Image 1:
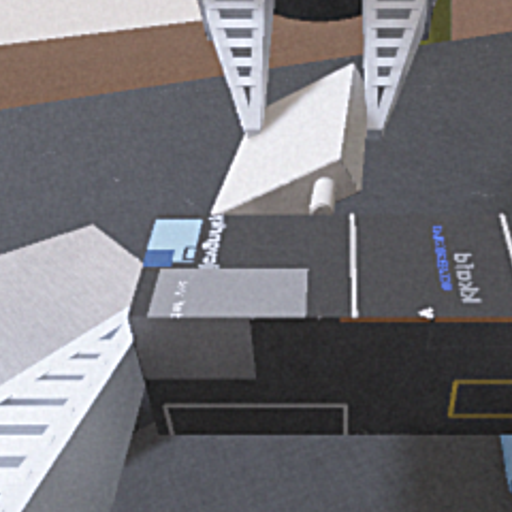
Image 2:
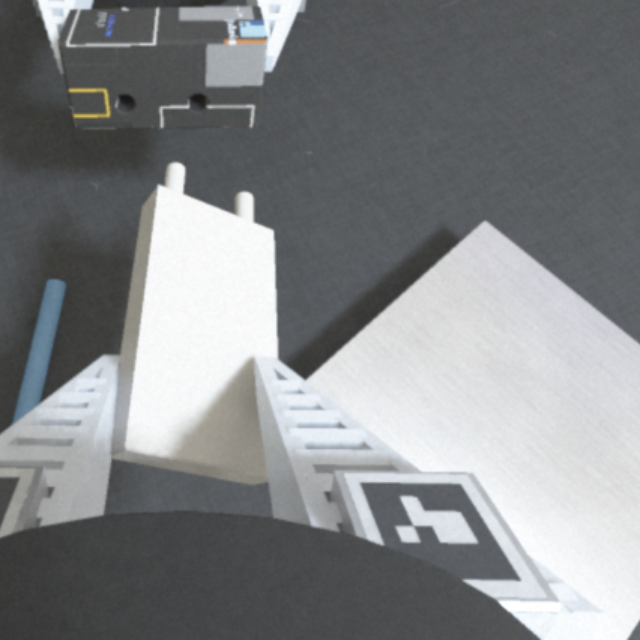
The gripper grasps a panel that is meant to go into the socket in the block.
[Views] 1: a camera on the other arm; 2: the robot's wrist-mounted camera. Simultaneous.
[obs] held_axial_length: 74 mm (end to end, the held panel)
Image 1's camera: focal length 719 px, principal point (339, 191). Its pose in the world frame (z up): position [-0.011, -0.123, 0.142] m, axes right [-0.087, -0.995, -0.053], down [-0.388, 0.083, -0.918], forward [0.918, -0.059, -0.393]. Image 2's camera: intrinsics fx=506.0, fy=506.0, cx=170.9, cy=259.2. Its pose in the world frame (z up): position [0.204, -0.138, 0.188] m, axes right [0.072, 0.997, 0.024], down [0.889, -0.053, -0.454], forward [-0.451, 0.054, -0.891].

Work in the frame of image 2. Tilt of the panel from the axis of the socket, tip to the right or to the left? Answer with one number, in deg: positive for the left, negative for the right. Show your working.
Tip at (210, 182)
50 mm back along its center line: (201, 354)
If it were straight, that would be at (218, 337)
The difference has a component of 15.2 px to the left
At about 4.72 px/mm, that's 15.2 / 4.72 = 3.2 mm
Its tail end leans asin(3.2 / 50) = 4° that way, so its tip points to the right
Final answer: -4

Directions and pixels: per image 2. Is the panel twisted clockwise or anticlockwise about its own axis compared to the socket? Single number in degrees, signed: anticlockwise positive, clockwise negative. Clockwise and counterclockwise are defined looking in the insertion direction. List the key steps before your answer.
Across its tip, its midline runs from (168, 164) to (251, 199)
Matched to the socket, that would run from (163, 180) to (259, 184)
So it's rolled about 29° clockwise
Final answer: -29

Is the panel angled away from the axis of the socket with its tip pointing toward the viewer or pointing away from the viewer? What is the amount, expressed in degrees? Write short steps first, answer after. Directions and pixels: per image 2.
If it were straight, the panel would be seen about 39° from end-on
It's seen about 48° from end-on
Its tail end leans 48 - 39 = 9° away from the viewer, so its tip points toward the viewer
Final answer: toward, 9°

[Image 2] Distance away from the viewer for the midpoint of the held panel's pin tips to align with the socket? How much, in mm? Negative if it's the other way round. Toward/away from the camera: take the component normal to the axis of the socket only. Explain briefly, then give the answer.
Image 2: tip at (210, 182), socket at (161, 104)
Image 1: tip at (276, 234), socket at (344, 293)
Let g be the gap along the axis, d the offset away from image 2's camera, and s the offset to the right in image 2
s ≈ 14.2 mm
In image 2 it looks 19.3 mm out along the axis: 0.51 g + 0.86 d - 0.08 s = 19.3
In image 1 it looks 12.2 mm out along the axis: 0.72 g - 0.69 d = 12.2
Solving: g = 25.3 mm, d = 8.7 mm
Final answer: -8.7

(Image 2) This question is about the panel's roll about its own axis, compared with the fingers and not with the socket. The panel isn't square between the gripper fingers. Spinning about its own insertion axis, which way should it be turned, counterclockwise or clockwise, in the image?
counterclockwise

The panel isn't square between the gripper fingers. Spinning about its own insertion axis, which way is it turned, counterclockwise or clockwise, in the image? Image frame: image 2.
clockwise

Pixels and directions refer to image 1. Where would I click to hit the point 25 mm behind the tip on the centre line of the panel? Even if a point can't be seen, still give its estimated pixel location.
(291, 178)

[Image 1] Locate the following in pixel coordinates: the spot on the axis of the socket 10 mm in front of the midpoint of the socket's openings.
(344, 253)

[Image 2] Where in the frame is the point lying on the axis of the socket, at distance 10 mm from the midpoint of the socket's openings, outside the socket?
(159, 123)

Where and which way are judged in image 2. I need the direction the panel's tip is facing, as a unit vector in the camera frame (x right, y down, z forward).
[0.08, -0.84, 0.54]

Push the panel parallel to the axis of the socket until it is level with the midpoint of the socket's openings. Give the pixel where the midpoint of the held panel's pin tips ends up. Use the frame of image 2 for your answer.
(208, 129)

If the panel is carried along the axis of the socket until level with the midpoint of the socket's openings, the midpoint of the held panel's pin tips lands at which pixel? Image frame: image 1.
(266, 327)
